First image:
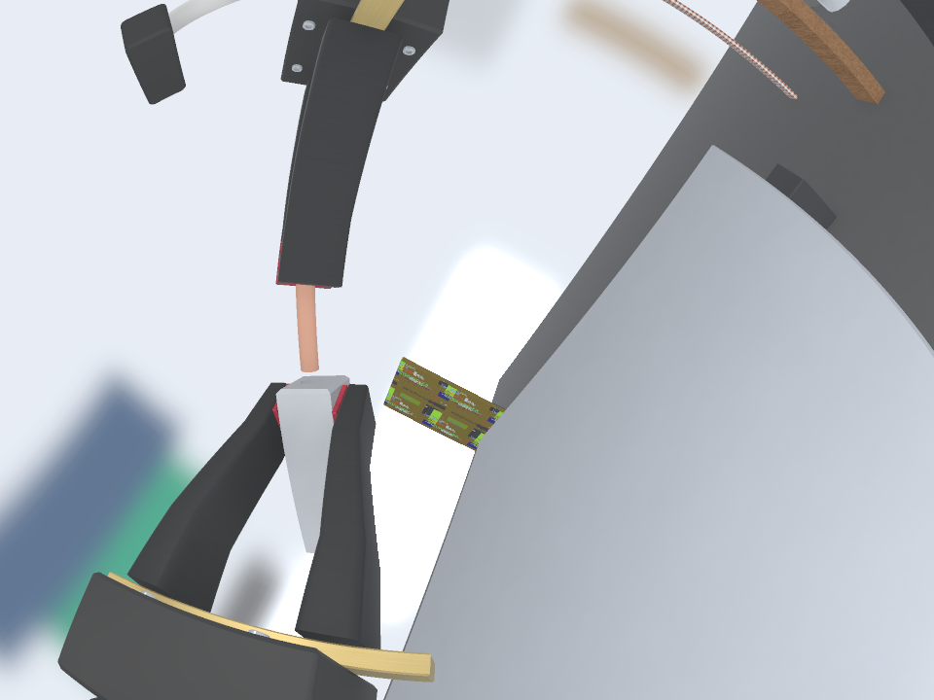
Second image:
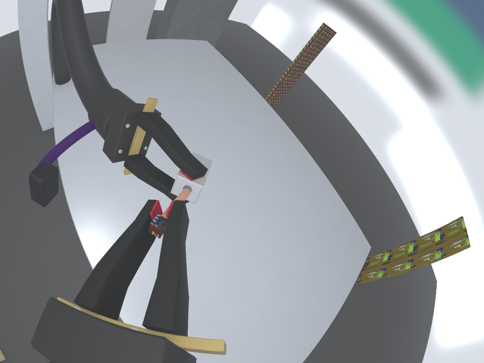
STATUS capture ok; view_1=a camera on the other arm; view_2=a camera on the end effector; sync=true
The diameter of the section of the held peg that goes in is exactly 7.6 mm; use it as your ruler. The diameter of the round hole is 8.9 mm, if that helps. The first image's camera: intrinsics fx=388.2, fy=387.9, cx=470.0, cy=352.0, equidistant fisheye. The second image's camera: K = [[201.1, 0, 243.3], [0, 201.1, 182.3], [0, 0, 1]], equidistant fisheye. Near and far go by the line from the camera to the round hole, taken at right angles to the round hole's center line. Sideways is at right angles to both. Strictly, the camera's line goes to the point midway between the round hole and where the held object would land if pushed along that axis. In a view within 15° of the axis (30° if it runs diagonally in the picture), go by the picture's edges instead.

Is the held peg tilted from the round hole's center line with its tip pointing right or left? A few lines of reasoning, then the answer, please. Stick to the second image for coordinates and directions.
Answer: Tip at (186, 191)
50 mm back along its center line: (161, 222)
If it were straight, that would be at (171, 224)
The difference has a component of 9.8 px left
At about 1.34 px/mm, that's 9.8 / 1.34 = 7.3 mm
Its back end leans asin(7.3 / 50) = 8° that way, so its tip points right
=> right
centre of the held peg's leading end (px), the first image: (309, 369)
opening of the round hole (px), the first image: (311, 381)
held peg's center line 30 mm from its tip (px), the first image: (305, 295)
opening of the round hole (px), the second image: (187, 189)
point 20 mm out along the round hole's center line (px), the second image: (182, 200)
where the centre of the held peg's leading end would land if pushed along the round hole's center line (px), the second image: (187, 189)
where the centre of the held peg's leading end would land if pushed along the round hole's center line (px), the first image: (311, 381)

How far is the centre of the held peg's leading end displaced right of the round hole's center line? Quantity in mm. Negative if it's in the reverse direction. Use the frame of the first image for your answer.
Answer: 0.0
